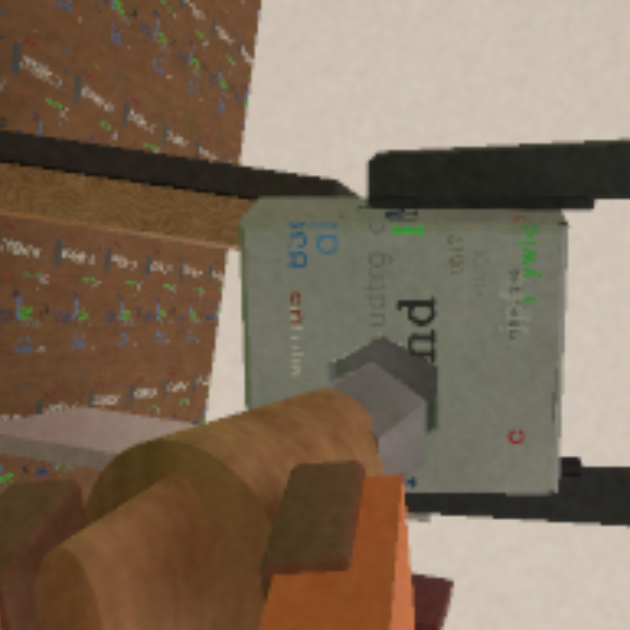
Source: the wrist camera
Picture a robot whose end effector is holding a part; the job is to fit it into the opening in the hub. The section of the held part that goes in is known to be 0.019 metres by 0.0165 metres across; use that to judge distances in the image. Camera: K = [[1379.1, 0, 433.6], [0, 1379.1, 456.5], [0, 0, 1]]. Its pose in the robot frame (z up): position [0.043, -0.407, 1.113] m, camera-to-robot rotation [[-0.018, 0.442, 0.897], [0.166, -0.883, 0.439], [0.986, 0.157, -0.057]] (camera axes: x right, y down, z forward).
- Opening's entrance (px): [382, 397]
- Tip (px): [374, 423]
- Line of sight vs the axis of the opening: 17°
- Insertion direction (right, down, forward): [0.00, -0.32, 0.95]
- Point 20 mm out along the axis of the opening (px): [377, 435]
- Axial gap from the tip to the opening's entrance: 24.0 mm
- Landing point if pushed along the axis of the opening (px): [381, 378]
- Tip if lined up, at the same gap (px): [375, 444]

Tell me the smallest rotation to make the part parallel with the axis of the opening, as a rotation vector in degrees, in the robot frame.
[-15, 14, -4]

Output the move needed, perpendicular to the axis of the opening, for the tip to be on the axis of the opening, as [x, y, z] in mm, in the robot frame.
[2.2, -2.2, 0.5]

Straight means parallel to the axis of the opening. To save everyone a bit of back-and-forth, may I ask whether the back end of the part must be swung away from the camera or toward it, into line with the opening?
Toward

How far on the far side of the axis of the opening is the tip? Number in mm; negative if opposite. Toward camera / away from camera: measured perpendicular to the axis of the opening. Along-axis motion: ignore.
-3.1

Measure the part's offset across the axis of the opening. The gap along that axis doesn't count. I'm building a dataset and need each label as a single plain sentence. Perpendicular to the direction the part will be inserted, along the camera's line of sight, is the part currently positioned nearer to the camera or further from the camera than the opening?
It is positioned nearer to the camera.

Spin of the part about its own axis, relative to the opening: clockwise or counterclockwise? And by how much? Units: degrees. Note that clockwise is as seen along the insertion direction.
Clockwise, 1°

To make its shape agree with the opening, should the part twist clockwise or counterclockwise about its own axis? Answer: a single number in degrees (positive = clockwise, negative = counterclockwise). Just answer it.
-1

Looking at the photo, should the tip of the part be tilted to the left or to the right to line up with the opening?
To the left.

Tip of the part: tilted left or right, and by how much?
Right by 20°
